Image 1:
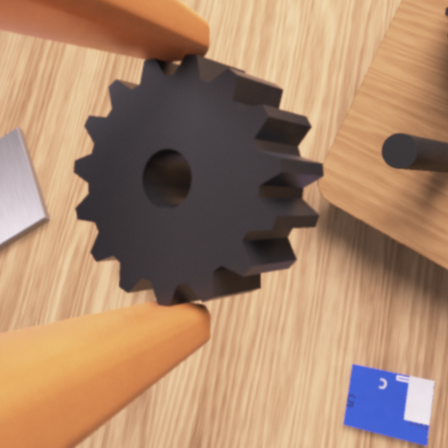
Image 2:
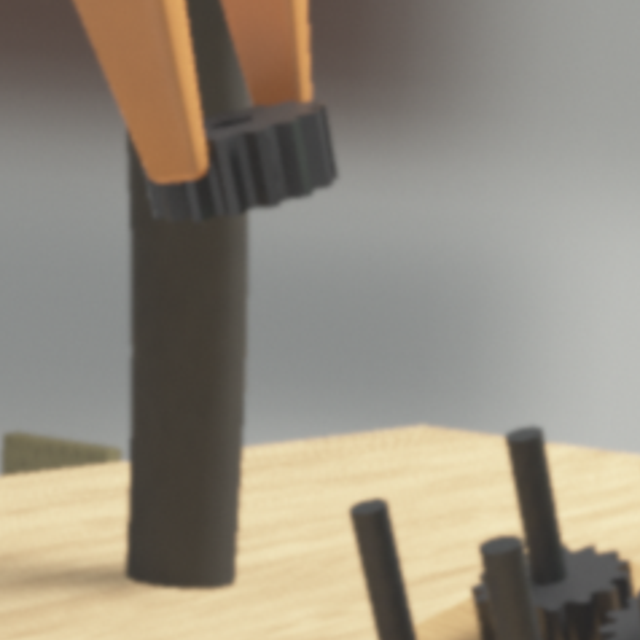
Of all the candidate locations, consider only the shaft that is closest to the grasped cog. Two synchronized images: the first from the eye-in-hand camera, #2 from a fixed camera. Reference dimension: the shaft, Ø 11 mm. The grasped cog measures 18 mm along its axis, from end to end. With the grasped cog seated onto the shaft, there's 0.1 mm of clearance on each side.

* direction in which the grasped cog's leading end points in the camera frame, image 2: [0.20, 0.90, 0.39]
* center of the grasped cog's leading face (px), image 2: [245, 196]
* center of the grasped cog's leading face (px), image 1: [217, 181]
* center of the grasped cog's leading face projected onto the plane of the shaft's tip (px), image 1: [369, 184]
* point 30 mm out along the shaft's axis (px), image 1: [363, 145]
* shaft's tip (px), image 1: [399, 150]
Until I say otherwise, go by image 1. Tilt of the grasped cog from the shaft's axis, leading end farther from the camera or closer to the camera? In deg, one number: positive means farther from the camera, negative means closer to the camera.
+1
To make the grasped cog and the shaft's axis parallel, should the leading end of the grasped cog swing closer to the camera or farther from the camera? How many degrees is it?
1° closer
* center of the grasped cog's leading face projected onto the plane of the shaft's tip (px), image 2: [321, 521]
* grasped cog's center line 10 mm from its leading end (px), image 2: [237, 156]
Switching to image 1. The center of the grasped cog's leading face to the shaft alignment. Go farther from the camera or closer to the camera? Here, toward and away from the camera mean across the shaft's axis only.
closer
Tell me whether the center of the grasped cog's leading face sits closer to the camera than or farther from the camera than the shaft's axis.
farther
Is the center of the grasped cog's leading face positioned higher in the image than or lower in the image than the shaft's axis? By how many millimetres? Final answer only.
11.0 mm lower
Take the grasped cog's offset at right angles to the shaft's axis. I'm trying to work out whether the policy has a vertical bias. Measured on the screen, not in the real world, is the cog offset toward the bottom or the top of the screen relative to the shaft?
Bottom
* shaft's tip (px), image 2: [368, 505]
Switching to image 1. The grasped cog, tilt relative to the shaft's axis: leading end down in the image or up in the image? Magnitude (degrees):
1° down
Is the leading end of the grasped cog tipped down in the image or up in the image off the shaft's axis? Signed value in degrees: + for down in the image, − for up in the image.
+1
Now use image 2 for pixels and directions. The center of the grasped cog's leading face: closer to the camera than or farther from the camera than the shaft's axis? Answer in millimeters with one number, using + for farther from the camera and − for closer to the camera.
-4.0
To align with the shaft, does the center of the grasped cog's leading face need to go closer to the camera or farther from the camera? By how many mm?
4.0 mm farther
